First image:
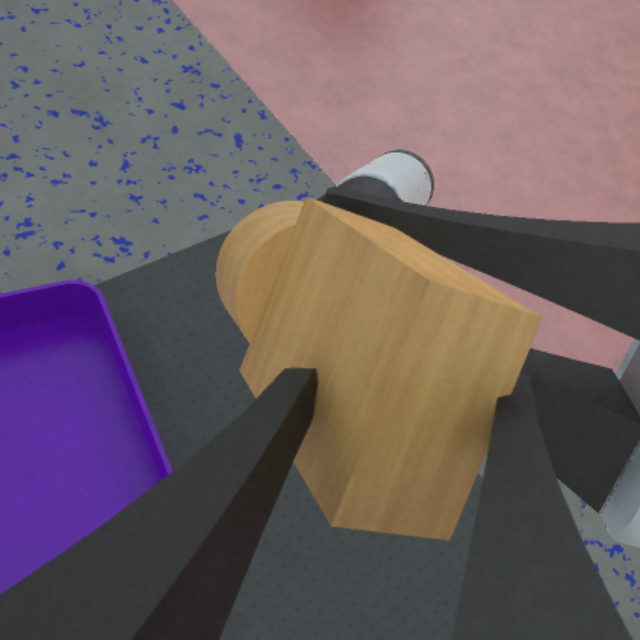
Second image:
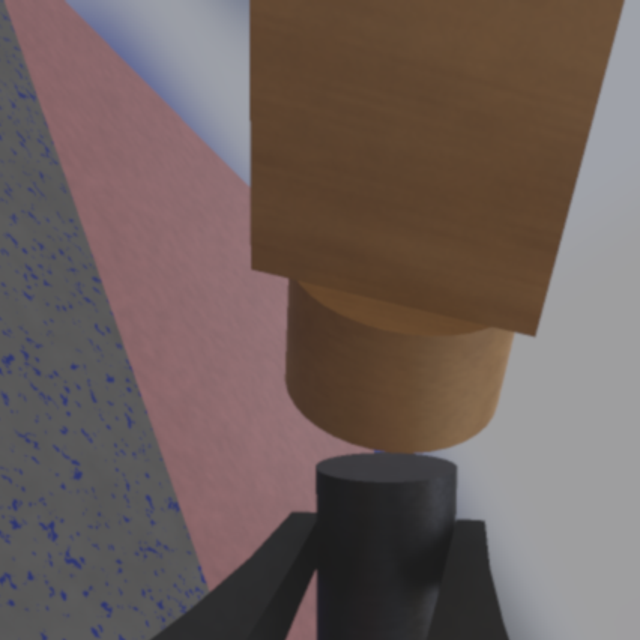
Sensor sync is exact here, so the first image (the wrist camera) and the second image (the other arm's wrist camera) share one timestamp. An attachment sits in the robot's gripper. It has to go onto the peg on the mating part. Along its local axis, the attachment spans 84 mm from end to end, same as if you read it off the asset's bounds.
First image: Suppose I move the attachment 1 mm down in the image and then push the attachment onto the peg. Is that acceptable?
Not yet. Tilt the attachment's rear end 31 degrees left and 3 degrees up in the image, pivoting on its leading end. Then make that move, and slide it straight on.
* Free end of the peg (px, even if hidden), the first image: (307, 260)
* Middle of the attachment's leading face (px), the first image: (292, 271)
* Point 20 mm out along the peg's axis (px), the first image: (280, 282)
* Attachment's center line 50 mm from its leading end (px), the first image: (365, 343)
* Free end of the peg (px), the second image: (387, 466)
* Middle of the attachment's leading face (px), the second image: (394, 383)
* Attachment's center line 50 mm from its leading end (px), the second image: (439, 57)
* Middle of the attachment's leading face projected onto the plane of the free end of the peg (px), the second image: (393, 466)
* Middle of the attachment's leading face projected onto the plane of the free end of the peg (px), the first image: (309, 257)
